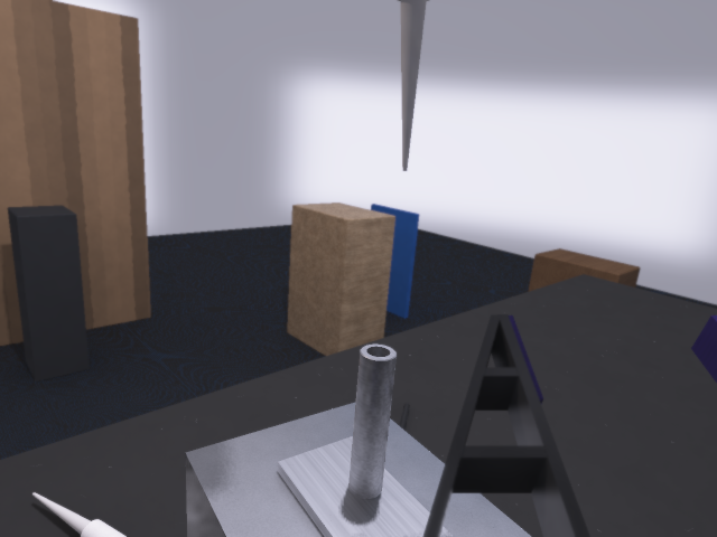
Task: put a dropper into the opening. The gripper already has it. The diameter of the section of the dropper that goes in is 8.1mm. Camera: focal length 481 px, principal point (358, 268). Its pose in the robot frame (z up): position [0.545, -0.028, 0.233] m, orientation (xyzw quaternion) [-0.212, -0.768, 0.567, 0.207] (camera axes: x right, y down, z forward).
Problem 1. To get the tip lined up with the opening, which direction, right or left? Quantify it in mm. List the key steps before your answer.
Tip at (404, 171), opening at (378, 351)
Gap along the axis ≈ 68.4 mm
Pushed straight in, it lands at (386, 349)
Its miss has a component of 7.9 px right
Scale that way ≈ 2.6 px/mm
Offset = 7.9 / 2.6 = 3.0 mm
=> Left, 3.0 mm
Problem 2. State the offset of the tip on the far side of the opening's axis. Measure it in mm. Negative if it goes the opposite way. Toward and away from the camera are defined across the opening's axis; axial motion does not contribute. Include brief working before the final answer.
Tip at (404, 171), opening at (378, 351)
Gap along the axis ≈ 68.4 mm
Pushed straight in, it lands at (386, 349)
Its miss has a component of 3.1 px away from the camera
Scale that way ≈ 1.11 px/mm
Offset = 3.1 / 1.11 = 2.8 mm
=> 2.8
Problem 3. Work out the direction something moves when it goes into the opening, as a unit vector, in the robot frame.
[0.00, 0.00, -1.00]
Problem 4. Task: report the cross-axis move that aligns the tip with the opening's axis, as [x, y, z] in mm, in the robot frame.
[4.1, 0.2, 0.0]
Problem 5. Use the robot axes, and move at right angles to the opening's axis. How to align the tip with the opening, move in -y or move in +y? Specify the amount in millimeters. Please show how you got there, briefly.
Move right ≈ -3.0 mm, along [-0.77, 0.63, 0.00]
Move away from the camera ≈ -2.8 mm, along [-0.63, -0.77, 0.00]
y: -3.0 × 0.63 + -2.8 × -0.77 = 0.3 mm
=> +y, 0.3 mm
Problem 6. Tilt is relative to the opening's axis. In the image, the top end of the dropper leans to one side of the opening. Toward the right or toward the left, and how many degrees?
Toward the left, 3°
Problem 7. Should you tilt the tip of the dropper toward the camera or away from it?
toward
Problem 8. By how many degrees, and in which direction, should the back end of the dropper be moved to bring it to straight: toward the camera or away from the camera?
5°, away from the camera
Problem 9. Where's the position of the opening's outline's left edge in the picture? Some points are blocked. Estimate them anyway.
(366, 350)
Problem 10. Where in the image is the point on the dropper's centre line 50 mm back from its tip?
(412, 10)
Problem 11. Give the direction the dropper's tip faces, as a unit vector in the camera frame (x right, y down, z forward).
[-0.02, 0.94, 0.35]
